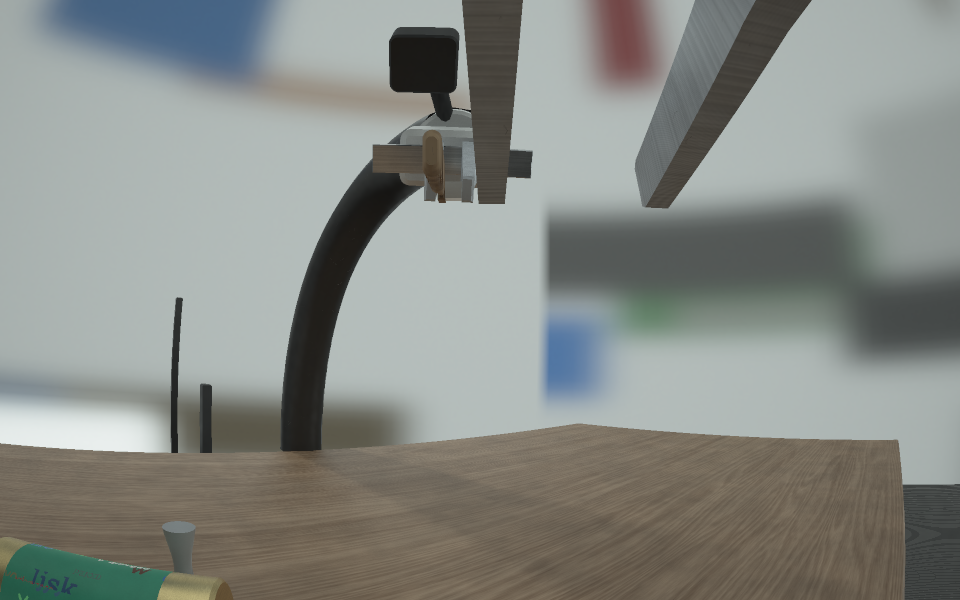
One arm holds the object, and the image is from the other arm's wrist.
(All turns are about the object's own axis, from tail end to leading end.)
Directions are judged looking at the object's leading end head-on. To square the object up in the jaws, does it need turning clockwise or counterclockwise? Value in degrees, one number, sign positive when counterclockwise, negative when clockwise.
-3
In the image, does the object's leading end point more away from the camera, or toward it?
Toward
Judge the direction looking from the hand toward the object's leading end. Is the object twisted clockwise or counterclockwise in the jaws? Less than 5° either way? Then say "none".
none
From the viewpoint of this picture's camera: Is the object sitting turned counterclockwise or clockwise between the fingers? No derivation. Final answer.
Counterclockwise
